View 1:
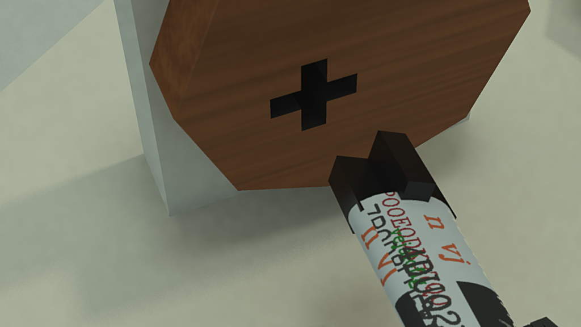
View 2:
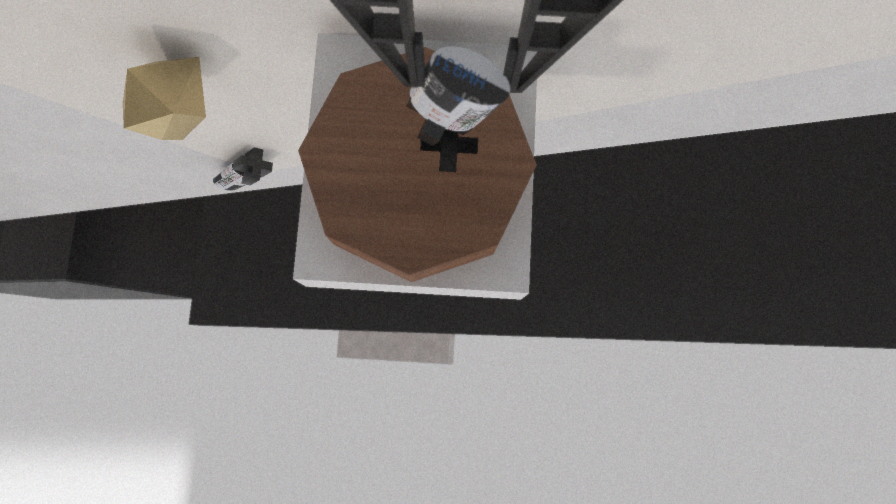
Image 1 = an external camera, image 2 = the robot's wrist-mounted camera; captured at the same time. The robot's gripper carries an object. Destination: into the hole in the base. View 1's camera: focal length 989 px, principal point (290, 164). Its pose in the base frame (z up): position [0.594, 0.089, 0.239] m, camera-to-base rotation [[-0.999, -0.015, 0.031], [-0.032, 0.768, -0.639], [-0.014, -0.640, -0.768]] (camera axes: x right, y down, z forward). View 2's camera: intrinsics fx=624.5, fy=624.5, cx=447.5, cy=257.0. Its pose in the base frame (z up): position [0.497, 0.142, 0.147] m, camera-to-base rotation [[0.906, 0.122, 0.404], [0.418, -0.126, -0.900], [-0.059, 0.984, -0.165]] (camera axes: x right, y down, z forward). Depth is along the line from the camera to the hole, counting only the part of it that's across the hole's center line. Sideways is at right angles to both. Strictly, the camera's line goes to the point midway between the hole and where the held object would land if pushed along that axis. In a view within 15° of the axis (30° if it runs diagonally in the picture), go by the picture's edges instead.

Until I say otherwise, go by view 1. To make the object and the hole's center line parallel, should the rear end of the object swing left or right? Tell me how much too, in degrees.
right, 2 degrees
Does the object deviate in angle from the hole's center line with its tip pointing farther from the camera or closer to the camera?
farther
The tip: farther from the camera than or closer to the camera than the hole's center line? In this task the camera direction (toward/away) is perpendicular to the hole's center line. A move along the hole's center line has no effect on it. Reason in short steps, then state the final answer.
View 1: tip at (375, 170), hole at (314, 96)
View 2: tip at (438, 113), hole at (449, 144)
Let g be the gap along the axis, d the offset away from view 1's camera, and s the offset to the right in view 1
s ≈ 3.7 mm
In view 1 it looks 23.0 mm out along the axis: 0.77 g + 0.64 d - 0.01 s = 23.0
In view 2 it looks 11.1 mm out along the axis: 0.34 g + 0.88 d - 0.33 s = 11.1
Solving: g = 26.9 mm, d = 3.6 mm
Final answer: farther
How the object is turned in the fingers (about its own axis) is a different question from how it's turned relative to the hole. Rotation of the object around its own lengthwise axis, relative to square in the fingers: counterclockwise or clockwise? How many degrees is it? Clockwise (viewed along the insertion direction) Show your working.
Across its tip, its midline runs from (332, 166) to (417, 174)
Square in the fingers, that would run from (331, 181) to (419, 160)
So it's rolled about 22° clockwise
Final answer: clockwise, 22 degrees
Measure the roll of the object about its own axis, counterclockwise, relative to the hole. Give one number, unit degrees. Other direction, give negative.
-21
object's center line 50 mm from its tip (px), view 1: (451, 311)
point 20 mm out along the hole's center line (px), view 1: (346, 151)
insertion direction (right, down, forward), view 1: [-0.38, -0.71, 0.60]
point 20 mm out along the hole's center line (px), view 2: (450, 126)
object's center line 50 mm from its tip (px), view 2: (457, 91)
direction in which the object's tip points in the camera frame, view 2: [-0.13, -0.10, 0.99]
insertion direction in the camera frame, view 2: [-0.01, 0.16, 0.99]
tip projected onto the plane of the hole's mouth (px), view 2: (438, 138)
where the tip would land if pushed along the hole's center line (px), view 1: (331, 96)
